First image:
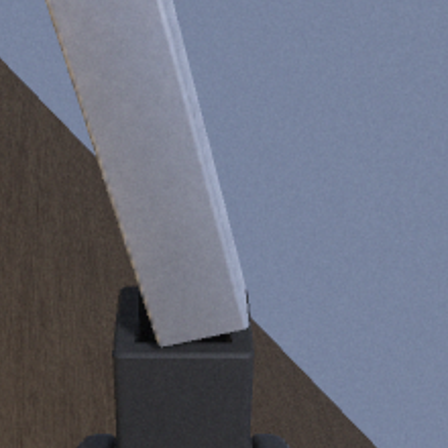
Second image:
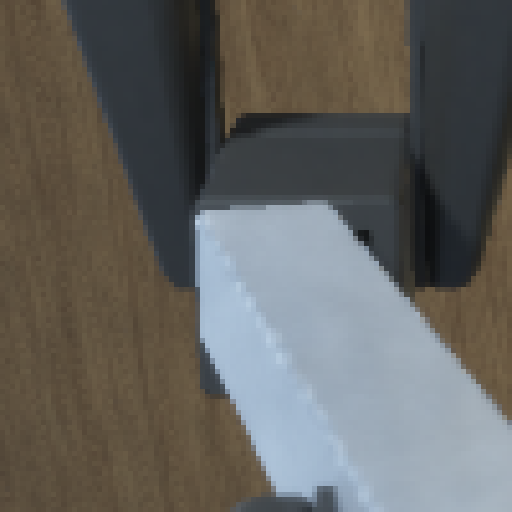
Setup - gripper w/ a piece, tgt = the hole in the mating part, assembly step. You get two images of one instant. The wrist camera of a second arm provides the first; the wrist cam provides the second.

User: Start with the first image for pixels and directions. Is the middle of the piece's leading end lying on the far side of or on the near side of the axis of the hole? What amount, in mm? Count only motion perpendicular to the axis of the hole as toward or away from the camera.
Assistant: Near side, 2.6 mm

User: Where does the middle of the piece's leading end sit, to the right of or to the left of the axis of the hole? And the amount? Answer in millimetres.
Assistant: Right, 2.1 mm
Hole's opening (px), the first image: (183, 317)
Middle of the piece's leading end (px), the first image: (202, 313)
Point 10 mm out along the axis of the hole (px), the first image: (183, 238)
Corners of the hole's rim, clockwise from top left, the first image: (138, 294), (228, 294), (231, 343), (134, 343)
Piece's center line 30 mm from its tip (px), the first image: (125, 46)
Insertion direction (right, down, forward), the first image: [0.00, 0.83, 0.56]
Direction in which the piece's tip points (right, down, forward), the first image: [0.25, 0.79, 0.56]
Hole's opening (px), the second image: (299, 299)
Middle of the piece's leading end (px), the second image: (266, 273)
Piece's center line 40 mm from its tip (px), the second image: (380, 449)
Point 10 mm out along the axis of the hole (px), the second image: (288, 340)
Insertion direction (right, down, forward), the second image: [0.01, -0.28, 0.96]
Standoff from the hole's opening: 2.2 mm
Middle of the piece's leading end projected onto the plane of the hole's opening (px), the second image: (269, 265)
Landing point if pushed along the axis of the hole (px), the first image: (202, 330)

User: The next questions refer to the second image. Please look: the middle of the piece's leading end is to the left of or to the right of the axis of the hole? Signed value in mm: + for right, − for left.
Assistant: -2.8

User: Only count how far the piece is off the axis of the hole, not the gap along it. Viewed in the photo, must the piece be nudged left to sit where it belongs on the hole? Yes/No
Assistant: No
